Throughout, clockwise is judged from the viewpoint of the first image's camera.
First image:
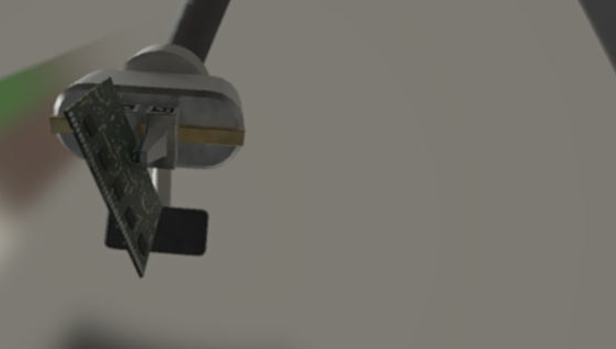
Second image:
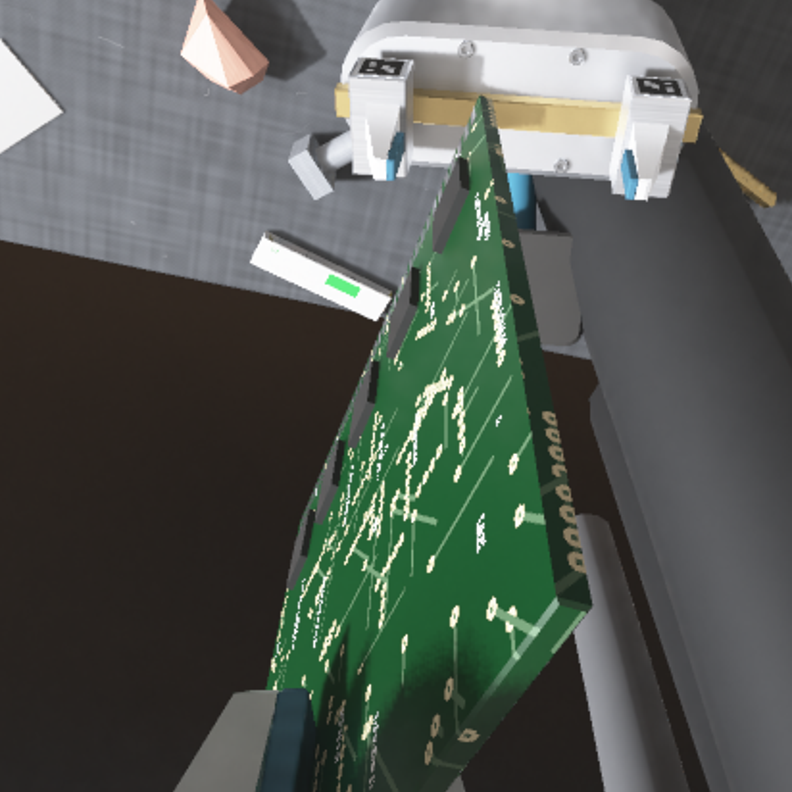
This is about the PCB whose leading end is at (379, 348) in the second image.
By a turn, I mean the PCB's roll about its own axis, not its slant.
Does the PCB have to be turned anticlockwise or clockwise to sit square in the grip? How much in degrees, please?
22° clockwise
